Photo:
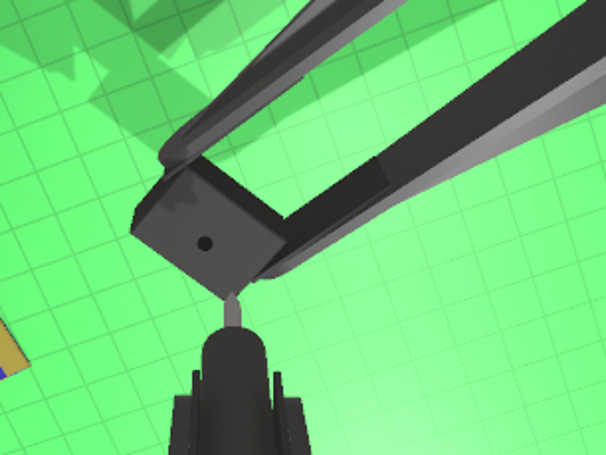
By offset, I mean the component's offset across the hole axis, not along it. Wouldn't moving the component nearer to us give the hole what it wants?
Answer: No
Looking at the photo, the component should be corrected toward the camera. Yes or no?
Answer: No
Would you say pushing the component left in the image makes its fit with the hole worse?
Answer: No
